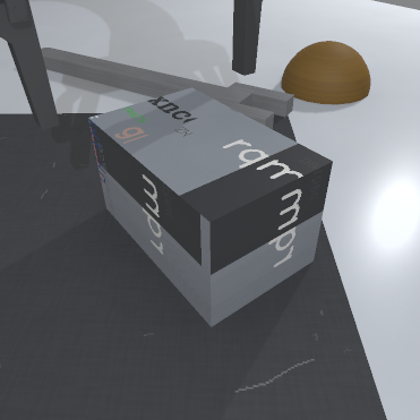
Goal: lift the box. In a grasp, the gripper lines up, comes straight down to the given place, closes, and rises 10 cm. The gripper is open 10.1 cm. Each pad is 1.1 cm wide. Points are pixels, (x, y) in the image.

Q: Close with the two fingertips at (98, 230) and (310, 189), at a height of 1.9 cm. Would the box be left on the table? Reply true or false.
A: false
